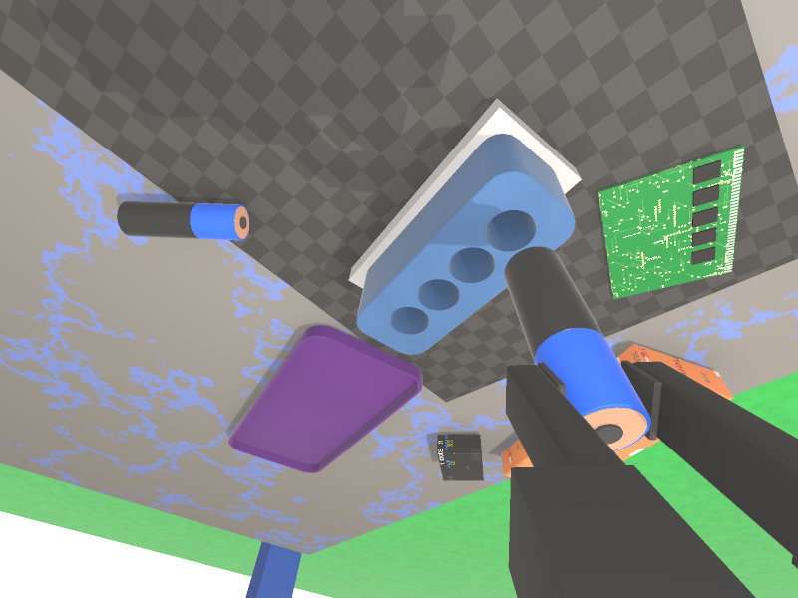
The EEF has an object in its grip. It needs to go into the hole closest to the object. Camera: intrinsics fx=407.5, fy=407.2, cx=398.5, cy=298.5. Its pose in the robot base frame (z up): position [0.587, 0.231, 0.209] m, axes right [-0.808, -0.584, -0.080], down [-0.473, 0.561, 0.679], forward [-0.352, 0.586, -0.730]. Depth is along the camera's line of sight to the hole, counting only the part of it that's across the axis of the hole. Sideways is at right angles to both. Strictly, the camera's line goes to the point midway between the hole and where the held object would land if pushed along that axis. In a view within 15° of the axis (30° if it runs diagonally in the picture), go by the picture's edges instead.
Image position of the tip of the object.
[531, 269]

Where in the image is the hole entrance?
[510, 231]

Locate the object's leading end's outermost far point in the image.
[536, 290]

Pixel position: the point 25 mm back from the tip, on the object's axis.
[551, 312]

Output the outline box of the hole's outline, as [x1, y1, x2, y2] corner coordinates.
[485, 210, 535, 251]

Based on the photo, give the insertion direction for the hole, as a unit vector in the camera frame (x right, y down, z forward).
[0.08, -0.68, 0.73]

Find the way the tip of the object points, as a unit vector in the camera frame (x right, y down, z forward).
[0.00, -0.62, 0.78]

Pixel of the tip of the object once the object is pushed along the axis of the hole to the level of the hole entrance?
[520, 223]

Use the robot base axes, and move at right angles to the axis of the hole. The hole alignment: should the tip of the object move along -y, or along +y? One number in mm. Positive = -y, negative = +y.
-5

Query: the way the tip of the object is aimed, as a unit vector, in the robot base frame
[0.02, 0.11, -0.99]

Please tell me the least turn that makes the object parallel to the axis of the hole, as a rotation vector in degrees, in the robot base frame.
[-6, 1, 0]

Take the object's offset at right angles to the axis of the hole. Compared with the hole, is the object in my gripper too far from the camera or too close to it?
It's too close to the camera.

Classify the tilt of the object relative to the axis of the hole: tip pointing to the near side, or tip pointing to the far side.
Far side

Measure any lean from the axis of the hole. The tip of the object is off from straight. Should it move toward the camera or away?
toward

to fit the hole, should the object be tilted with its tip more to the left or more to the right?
right

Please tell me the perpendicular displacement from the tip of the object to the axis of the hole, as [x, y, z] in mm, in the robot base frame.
[0.3, 5.5, 0.0]
